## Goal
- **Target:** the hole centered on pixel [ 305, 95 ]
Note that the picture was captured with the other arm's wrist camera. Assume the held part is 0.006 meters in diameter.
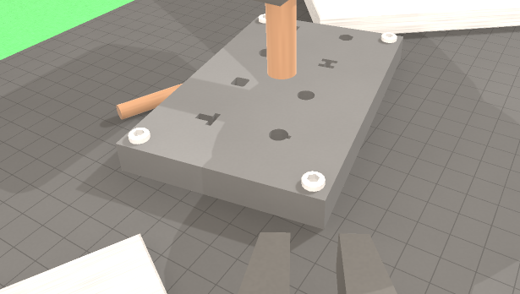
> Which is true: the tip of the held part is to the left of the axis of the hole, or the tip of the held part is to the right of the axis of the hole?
left
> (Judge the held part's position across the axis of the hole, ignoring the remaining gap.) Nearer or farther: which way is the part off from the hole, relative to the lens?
Nearer
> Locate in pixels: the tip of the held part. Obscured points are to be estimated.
x=281, y=72
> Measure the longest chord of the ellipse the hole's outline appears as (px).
18 px
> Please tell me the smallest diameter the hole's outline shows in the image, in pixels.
9 px
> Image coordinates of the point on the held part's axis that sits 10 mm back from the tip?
x=281, y=27
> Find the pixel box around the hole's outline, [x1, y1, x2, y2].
[297, 90, 314, 99]
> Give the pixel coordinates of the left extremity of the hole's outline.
x=297, y=95
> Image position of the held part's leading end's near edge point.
x=281, y=79
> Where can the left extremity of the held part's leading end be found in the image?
x=267, y=72
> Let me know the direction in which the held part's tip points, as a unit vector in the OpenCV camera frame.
[0.01, 0.86, 0.50]
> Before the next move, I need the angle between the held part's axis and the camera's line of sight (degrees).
62°
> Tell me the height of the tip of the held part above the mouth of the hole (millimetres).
49 mm
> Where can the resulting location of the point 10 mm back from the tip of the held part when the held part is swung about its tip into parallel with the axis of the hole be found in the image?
x=281, y=27
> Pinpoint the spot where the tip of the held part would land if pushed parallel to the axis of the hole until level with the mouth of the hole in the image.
x=284, y=237
